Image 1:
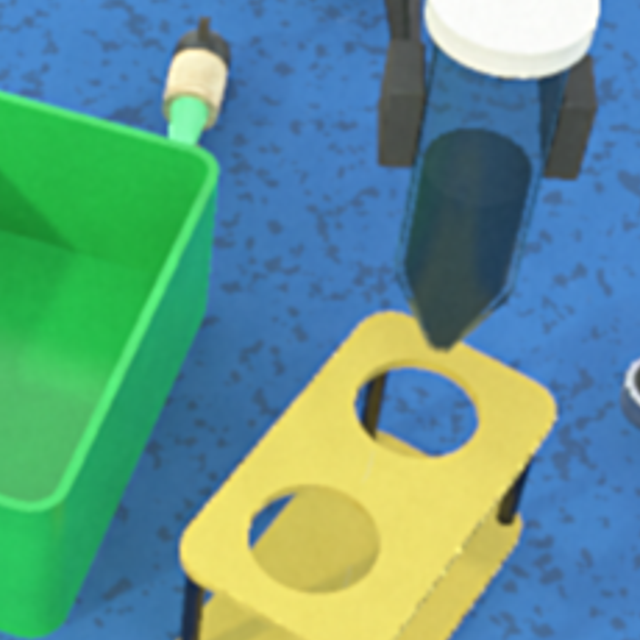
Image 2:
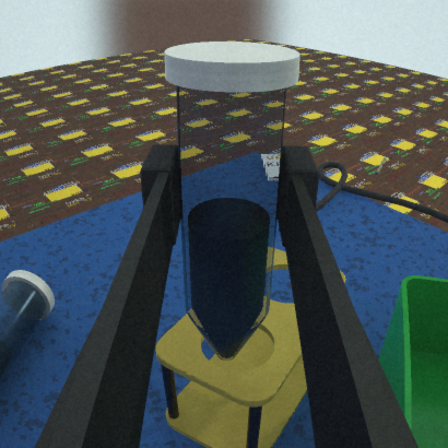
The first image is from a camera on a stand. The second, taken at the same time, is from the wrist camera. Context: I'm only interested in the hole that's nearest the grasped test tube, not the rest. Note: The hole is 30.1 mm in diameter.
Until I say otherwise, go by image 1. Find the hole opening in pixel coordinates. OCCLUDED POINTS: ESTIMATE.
(417, 407)
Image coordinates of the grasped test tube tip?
(440, 342)
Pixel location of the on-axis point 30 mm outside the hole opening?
(435, 325)
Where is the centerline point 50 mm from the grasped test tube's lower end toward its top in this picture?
(471, 194)
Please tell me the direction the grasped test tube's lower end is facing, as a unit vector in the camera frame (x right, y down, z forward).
[-0.03, 0.64, 0.76]
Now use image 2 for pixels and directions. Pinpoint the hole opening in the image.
(237, 343)
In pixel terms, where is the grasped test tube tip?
(226, 353)
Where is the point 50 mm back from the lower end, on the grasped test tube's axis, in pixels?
(228, 242)
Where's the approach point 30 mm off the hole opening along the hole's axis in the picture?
(239, 286)
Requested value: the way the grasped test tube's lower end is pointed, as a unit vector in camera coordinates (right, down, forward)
[-0.02, 0.89, 0.45]
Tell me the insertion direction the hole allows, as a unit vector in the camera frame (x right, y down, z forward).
[-0.02, 0.90, 0.44]
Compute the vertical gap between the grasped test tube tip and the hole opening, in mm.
8.5 mm
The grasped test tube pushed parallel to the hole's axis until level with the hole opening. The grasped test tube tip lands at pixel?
(226, 368)
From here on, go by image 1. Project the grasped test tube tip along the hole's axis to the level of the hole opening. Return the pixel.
(435, 364)
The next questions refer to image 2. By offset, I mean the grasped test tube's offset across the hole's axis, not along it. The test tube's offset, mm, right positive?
-4.3 mm
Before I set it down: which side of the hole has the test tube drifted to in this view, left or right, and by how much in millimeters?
Left, 4.3 millimeters
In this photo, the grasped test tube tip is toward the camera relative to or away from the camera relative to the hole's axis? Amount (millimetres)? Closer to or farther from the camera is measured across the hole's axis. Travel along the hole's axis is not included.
toward, 13.7 mm
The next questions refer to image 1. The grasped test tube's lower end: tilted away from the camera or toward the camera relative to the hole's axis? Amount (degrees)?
0 deg
